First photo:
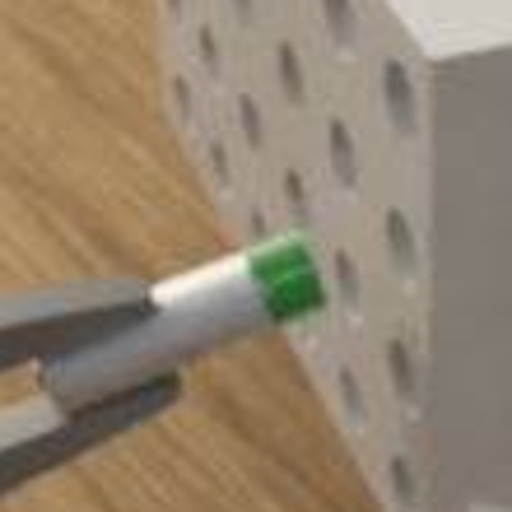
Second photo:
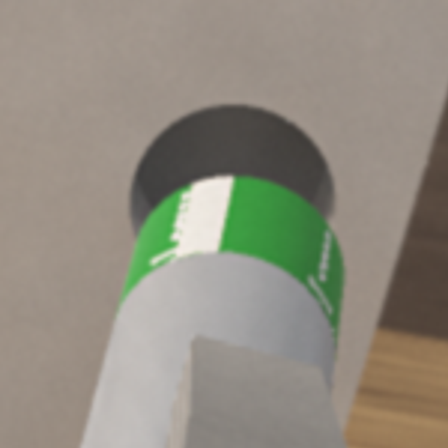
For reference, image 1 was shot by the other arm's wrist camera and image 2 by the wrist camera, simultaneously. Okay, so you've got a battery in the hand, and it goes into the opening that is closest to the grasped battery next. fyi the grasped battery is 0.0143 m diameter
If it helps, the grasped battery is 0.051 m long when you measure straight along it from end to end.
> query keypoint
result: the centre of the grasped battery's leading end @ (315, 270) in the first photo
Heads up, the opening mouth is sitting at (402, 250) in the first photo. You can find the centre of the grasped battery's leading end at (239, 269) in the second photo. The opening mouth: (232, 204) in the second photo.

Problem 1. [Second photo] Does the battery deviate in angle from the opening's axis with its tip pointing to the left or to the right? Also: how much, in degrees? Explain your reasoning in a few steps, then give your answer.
Tip at (239, 269)
10 mm back along its center line: (224, 343)
If it were straight, that would be at (242, 315)
The difference has a component of 19.0 px to the left
At about 15.67 px/mm, that's 19.0 / 15.67 = 1.2 mm
Its back end leans asin(1.2 / 10) = 7° that way, so its tip points to the right
So: 7° right

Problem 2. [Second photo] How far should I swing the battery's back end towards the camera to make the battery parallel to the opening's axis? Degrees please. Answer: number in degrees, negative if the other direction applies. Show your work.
Tip at (239, 269)
10 mm back along its center line: (224, 343)
If it were straight, that would be at (242, 315)
The difference has a component of 28.6 px further from the camera
At about 14.85 px/mm, that's 28.6 / 14.85 = 1.9 mm
Its back end leans asin(1.9 / 10) = 11° that way, so its tip points nearer to the camera
So: 11
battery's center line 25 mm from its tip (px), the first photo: (180, 322)
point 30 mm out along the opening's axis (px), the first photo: (239, 288)
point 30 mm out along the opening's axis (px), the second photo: (240, 335)
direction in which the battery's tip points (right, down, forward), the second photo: [0.07, -0.50, 0.87]
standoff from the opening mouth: 16.3 mm
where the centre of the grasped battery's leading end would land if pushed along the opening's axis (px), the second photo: (235, 203)
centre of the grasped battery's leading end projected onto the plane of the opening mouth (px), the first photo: (402, 249)
